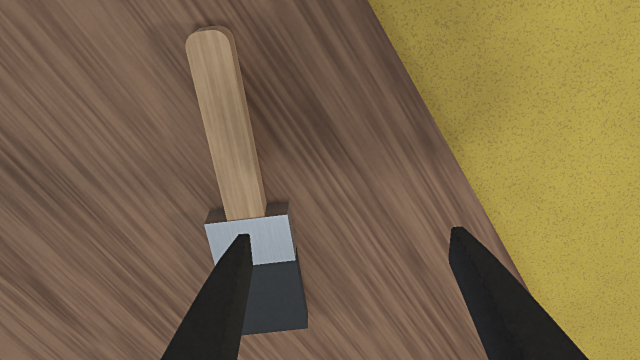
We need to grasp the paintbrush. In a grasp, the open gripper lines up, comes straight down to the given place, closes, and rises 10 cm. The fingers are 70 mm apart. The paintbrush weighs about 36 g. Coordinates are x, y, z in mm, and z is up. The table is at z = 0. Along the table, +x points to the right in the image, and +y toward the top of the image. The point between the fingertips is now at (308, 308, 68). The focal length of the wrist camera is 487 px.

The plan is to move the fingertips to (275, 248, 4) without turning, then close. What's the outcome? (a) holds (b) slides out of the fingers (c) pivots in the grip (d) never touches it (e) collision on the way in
a
